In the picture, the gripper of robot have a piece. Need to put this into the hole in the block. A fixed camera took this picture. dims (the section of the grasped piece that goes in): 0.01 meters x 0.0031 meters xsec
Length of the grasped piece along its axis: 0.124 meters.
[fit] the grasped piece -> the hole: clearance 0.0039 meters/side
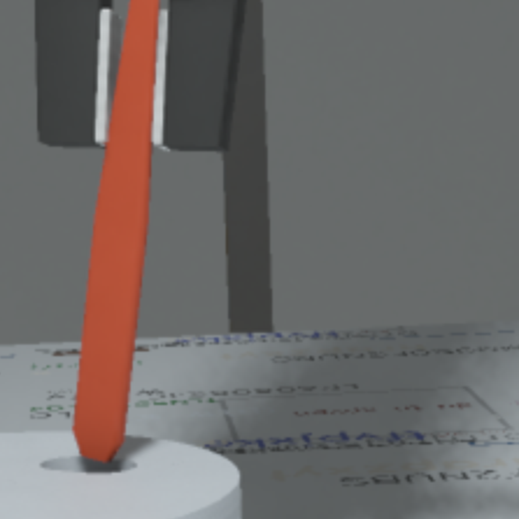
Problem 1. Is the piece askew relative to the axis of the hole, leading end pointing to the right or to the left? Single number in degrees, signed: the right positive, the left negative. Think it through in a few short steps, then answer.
Leading end at [95, 458]
50 mm back along its center line: [126, 169]
If it were straight, that would be at [80, 166]
The difference has a component of 45.6 px to the right
At about 6.0 px/mm, that's 45.6 / 6.0 = 7.6 mm
Its top leans asin(7.6 / 50) = 9° that way, so its leading end points to the left
So: -9
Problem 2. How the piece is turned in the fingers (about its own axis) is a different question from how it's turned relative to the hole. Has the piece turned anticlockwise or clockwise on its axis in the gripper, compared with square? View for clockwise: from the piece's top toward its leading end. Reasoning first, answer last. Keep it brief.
Across its leading end, its midline runs from [81, 454] to [110, 462]
Square in the fingers, that would run from [78, 455] to [112, 460]
So it's rolled about 20° clockwise
So: clockwise
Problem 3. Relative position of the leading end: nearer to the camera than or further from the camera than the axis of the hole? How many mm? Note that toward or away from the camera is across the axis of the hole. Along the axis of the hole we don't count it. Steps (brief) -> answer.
Leading end at [95, 458], hole at [88, 464]
Gap along the axis ≈ 0.6 mm
Pushed straight in, it lands at [95, 461]
Its miss has a component of 2.8 px further from the camera
Scale that way ≈ 1.24 px/mm
Offset = 2.8 / 1.24 = 2.3 mm
So: 2.3 mm further
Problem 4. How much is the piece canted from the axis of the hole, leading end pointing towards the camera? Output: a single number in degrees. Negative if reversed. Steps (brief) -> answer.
If it were straight, the piece would be seen about 78° from end-on
It's seen about 75° from end-on
Its top leans 78 - 75 = 3° nearer to the camera, so its leading end points further from the camera
So: -3
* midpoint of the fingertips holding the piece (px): [133, 146]
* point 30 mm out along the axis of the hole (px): [79, 290]
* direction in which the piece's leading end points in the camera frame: [-0.11, 0.96, 0.25]
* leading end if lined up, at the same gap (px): [88, 461]
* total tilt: 9°
